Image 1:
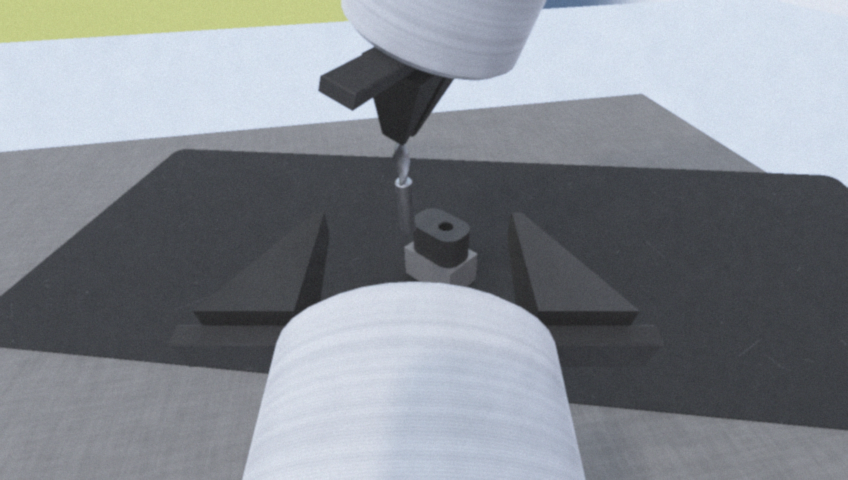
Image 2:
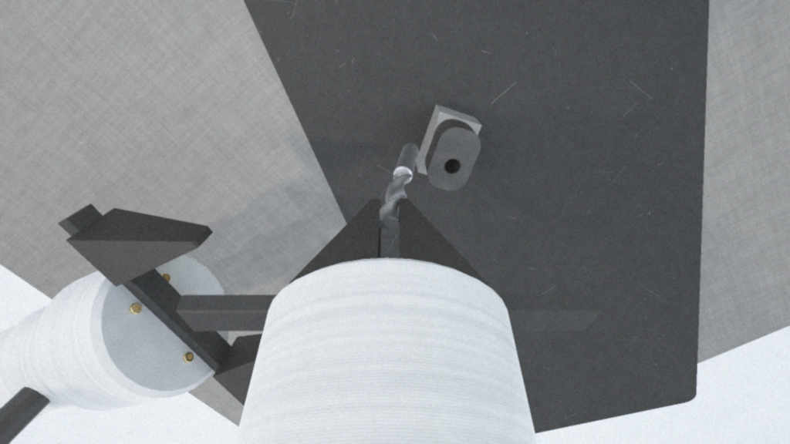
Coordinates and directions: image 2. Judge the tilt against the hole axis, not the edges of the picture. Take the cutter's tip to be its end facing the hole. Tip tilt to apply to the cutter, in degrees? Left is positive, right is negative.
+8°

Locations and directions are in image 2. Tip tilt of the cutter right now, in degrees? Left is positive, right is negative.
-8°

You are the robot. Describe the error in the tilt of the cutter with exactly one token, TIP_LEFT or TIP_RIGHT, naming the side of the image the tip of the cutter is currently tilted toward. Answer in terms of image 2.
TIP_RIGHT

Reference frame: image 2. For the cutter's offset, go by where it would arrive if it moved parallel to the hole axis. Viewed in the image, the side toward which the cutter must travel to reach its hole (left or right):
Right

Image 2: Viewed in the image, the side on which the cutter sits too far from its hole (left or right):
Left

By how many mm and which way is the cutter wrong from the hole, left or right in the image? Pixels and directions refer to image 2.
19.6 mm left

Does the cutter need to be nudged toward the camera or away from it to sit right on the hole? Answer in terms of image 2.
Away from it

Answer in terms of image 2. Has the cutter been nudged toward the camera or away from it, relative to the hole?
Toward it
